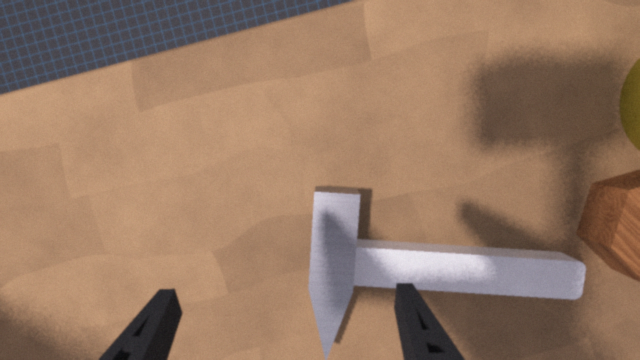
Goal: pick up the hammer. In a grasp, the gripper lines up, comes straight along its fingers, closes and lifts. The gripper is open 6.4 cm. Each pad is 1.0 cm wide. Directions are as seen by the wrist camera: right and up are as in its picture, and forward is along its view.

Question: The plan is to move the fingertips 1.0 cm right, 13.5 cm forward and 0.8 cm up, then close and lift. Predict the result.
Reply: It's held firmly, and lifts cleanly.

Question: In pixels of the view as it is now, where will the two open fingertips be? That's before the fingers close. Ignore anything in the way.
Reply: (270, 223) and (369, 220)
